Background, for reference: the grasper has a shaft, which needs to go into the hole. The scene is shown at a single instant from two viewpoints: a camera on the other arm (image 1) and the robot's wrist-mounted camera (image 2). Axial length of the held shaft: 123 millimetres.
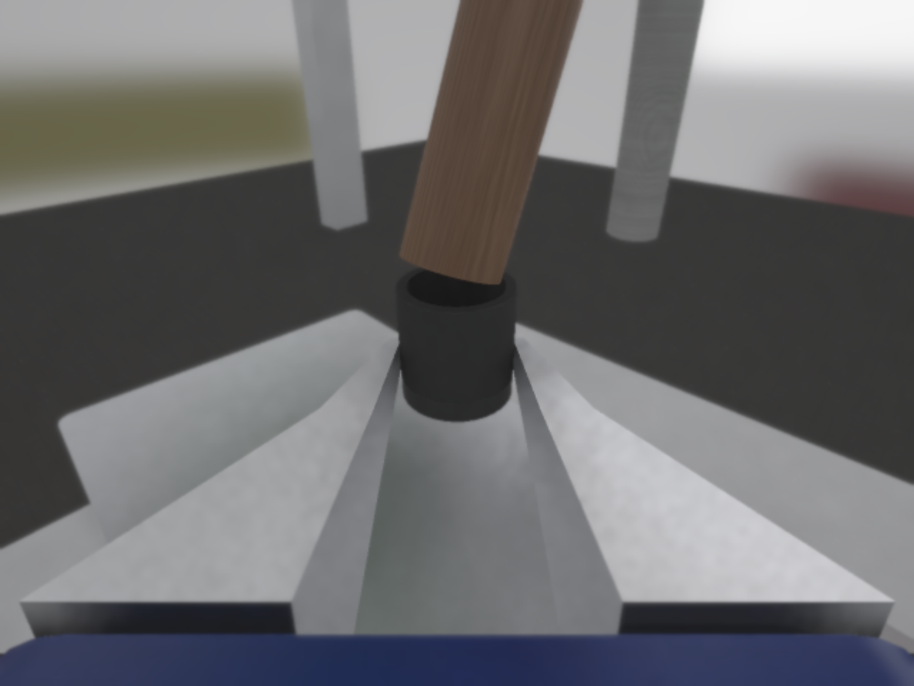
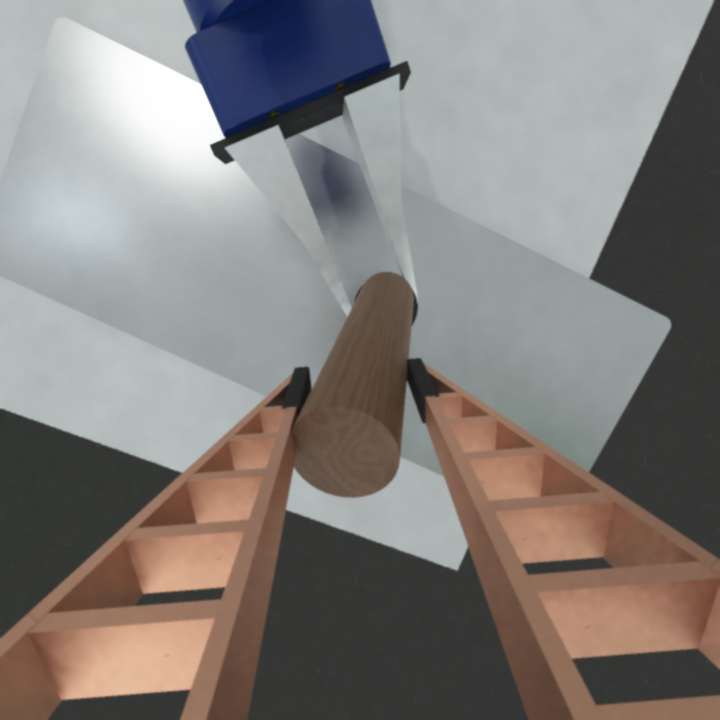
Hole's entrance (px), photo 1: (456, 284)
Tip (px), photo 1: (450, 268)
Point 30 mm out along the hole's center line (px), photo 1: (455, 173)
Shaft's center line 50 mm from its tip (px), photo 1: (504, 65)
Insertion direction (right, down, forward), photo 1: [0.01, 0.86, 0.51]
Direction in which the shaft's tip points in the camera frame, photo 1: [-0.26, 0.93, 0.27]
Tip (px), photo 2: (386, 298)
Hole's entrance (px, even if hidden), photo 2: (385, 307)
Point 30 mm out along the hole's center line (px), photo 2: (391, 307)
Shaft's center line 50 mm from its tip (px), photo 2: (375, 336)
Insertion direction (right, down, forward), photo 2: [-0.02, -0.13, 0.99]
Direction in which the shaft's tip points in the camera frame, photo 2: [0.14, -0.44, 0.89]
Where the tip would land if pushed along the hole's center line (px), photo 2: (385, 298)
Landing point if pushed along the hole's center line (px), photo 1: (450, 291)

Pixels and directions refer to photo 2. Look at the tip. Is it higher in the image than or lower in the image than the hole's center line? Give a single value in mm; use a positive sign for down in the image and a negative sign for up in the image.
-4.7

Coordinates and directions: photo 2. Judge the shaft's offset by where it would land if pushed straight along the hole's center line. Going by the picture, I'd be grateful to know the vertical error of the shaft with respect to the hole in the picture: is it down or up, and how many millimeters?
Up, 4.7 mm

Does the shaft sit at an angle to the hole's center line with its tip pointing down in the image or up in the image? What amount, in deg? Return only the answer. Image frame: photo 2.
Up, 19°

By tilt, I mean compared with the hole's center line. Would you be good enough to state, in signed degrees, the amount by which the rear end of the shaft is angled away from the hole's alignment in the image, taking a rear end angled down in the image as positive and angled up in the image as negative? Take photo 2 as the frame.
+19°

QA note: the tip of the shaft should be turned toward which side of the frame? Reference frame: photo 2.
Left

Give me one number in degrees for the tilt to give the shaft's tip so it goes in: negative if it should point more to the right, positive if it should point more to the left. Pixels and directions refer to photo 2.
+9°

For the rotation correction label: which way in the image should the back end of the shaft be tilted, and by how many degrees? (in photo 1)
Left, 16°

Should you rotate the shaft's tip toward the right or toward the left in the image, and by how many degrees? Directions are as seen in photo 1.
Toward the right, 16°

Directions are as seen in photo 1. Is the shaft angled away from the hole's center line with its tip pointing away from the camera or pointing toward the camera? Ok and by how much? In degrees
Toward, 14°

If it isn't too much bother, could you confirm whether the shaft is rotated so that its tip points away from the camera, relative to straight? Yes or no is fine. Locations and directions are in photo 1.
No
